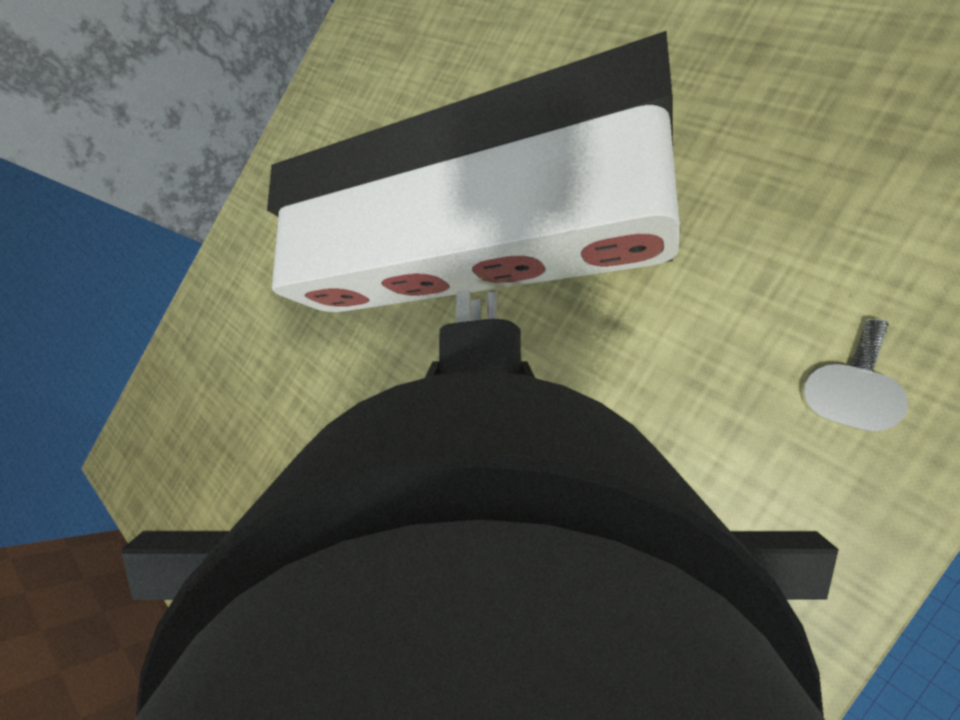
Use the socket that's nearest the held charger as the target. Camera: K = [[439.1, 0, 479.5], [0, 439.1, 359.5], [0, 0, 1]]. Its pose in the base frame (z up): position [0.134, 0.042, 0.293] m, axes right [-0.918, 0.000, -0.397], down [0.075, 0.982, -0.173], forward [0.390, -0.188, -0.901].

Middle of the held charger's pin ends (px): (479, 294)
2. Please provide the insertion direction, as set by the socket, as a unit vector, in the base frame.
[0.00, -1.00, 0.00]
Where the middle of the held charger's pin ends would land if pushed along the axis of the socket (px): (479, 276)
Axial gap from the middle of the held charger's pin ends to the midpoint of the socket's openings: 8 mm
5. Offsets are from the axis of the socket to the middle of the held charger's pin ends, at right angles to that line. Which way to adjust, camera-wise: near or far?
Near.
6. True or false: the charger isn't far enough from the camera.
False
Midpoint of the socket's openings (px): (508, 270)
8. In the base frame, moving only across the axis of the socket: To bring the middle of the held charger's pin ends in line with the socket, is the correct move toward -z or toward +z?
+z
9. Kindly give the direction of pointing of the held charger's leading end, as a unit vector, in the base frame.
[0.00, -1.00, 0.00]
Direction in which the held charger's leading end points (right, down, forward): [0.00, -0.98, 0.19]
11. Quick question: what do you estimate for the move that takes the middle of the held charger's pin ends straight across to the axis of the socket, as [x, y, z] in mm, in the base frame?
[-14.6, 0.0, 1.9]
